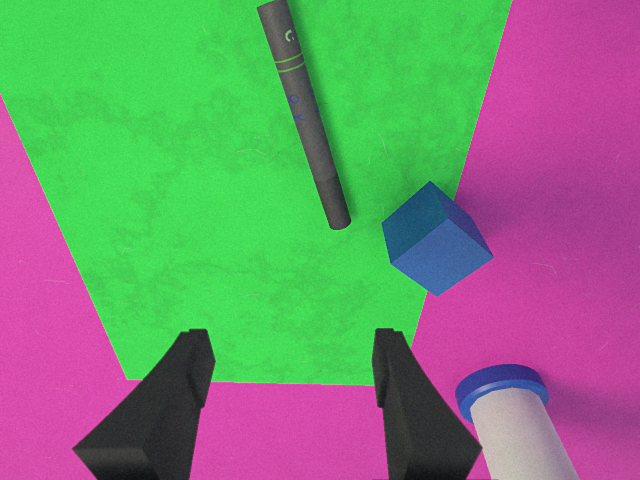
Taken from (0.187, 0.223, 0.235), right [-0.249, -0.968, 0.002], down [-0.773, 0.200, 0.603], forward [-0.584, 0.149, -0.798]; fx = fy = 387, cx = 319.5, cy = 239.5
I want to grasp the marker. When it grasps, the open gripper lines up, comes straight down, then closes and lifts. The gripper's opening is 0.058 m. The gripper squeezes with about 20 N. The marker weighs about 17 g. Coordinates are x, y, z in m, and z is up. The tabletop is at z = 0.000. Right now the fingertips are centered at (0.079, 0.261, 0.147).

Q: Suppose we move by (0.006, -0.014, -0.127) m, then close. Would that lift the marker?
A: No.
